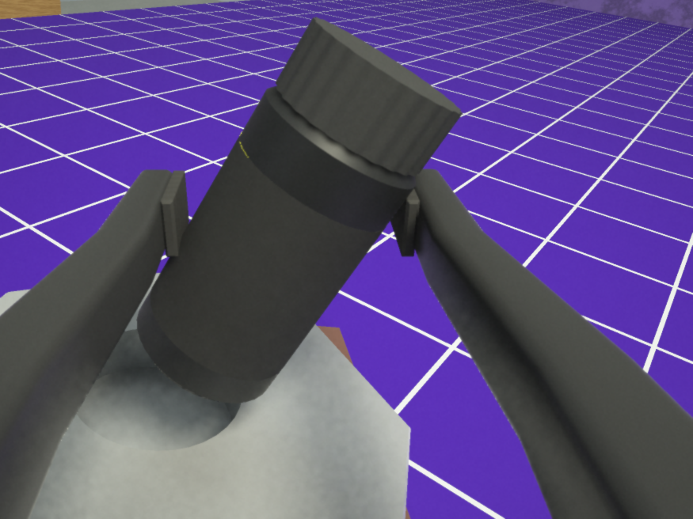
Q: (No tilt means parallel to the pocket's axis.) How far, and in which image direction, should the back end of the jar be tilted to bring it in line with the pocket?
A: 18° to the left
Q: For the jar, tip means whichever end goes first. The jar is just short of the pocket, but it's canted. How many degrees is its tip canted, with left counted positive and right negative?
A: +18°
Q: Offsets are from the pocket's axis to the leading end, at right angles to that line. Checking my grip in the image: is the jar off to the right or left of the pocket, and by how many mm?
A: Right, 7.9 mm
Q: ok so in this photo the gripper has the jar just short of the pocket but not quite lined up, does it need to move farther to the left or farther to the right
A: farther to the left
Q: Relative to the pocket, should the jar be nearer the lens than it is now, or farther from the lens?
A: Farther
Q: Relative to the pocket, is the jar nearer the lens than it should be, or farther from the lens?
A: Nearer
